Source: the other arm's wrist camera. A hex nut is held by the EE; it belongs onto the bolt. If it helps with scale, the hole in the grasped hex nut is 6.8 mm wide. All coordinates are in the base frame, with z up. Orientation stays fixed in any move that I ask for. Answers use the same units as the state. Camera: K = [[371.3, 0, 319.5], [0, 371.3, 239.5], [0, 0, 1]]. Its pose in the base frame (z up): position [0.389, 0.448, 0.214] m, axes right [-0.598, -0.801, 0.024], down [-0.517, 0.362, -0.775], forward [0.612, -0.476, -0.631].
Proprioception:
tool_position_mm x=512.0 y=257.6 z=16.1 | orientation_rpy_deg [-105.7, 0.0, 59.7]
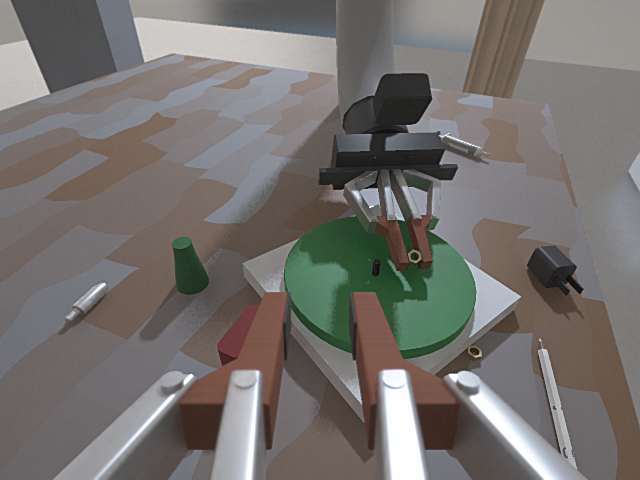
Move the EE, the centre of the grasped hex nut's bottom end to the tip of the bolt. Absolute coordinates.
x=527.9 y=281.3 z=13.1
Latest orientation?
[-105.7, 0.0, 59.7]
